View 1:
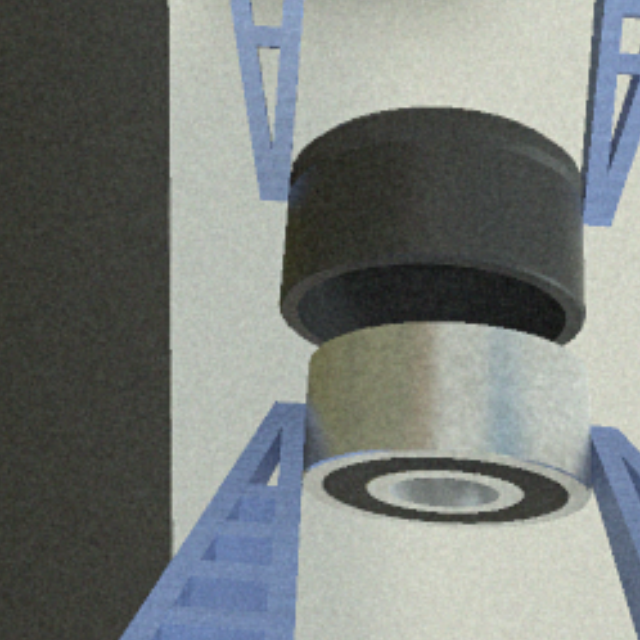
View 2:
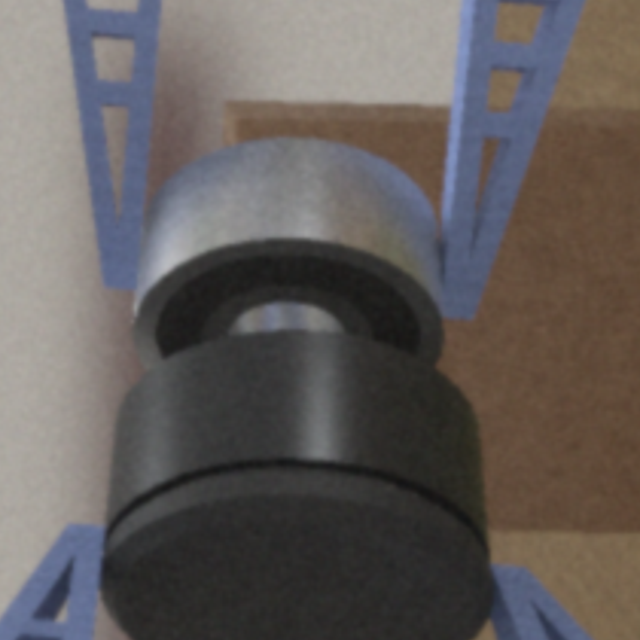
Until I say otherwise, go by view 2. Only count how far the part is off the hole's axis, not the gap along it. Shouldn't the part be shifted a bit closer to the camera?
No
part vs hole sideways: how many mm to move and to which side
1.1 mm, right
